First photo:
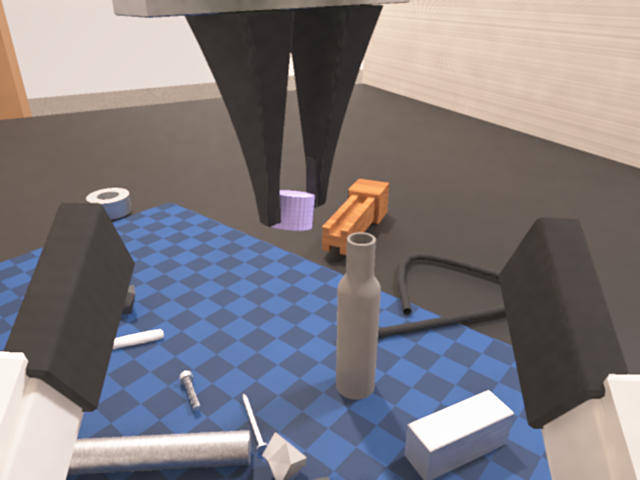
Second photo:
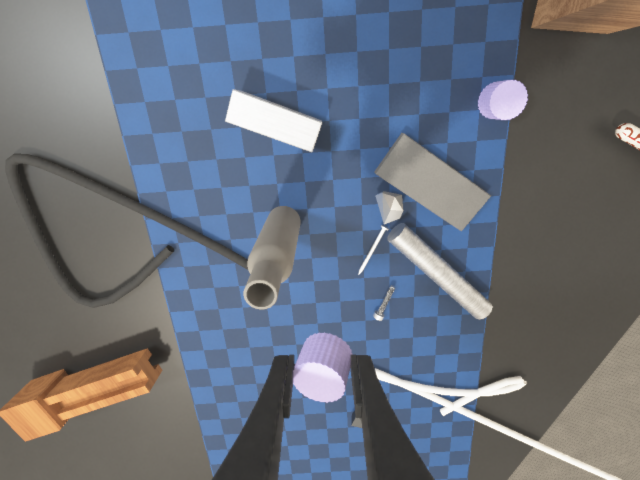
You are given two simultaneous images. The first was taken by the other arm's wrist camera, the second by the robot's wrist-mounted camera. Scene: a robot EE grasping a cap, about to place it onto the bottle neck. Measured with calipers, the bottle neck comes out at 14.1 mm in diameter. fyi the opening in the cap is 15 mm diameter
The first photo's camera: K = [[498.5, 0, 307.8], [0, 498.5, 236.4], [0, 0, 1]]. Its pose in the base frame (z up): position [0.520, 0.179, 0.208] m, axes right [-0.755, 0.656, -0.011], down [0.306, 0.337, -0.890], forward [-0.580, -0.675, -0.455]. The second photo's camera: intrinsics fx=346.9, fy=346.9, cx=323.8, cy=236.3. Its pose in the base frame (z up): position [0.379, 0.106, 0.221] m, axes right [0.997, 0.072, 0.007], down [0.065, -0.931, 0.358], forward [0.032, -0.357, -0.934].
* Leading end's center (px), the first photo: (289, 225)
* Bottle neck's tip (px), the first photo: (361, 238)
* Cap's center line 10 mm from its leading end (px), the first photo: (291, 205)
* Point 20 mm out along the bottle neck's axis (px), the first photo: (362, 201)
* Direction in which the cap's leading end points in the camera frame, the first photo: [-0.09, 0.97, 0.21]
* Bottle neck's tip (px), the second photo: (260, 295)
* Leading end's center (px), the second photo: (327, 352)
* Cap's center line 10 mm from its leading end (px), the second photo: (321, 371)
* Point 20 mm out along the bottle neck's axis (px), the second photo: (251, 323)
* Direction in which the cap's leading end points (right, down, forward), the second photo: [0.25, -0.45, 0.86]
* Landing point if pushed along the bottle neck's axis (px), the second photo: (327, 337)
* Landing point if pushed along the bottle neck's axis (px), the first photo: (290, 243)

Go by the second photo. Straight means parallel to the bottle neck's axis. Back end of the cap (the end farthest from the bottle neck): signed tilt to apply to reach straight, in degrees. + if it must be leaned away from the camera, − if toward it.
-9°

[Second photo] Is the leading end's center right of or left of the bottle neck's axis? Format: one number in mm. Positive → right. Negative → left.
+30.5

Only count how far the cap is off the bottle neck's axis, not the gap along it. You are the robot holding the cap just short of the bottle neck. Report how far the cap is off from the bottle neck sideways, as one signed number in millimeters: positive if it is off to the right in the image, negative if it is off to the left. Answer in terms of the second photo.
+30.5 mm

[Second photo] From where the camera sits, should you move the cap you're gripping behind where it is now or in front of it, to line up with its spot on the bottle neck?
In front

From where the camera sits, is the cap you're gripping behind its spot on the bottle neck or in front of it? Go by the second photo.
Behind

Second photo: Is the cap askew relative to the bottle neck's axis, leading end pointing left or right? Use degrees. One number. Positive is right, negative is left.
+14

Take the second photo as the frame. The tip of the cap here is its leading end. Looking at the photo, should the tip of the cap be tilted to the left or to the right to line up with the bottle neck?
To the left.

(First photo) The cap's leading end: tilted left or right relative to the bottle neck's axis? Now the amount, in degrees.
5 deg left

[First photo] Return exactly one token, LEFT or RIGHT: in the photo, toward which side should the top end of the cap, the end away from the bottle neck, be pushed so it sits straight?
LEFT
